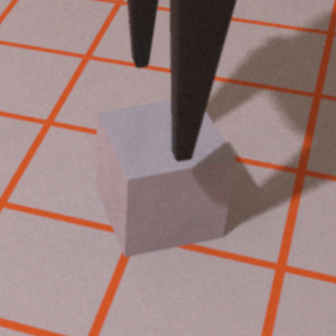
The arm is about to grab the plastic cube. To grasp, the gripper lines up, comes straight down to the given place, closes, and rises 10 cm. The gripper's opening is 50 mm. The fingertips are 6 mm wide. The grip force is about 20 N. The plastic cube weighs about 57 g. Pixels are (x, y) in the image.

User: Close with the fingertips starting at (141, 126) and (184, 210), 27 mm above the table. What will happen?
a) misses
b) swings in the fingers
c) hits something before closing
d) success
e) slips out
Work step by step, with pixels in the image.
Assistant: Way in: clear.
The fingers overlap it by 13 mm from their tips.
Width at the pads: 39 mm
Once gripped, the pads press on it head-on.
Weight: about 57 g
Center of mass: (160, 175), 1 mm horizontally from the middle of where it's gripped
The pads can hold that.
Answer: d
